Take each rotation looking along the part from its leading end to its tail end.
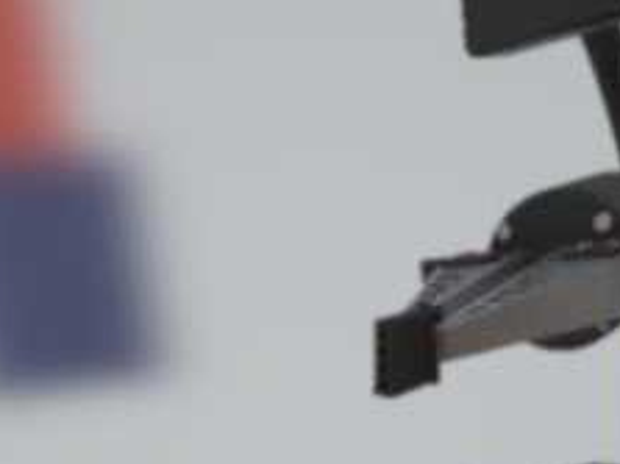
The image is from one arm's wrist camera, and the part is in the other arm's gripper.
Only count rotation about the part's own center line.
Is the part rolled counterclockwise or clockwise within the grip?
clockwise
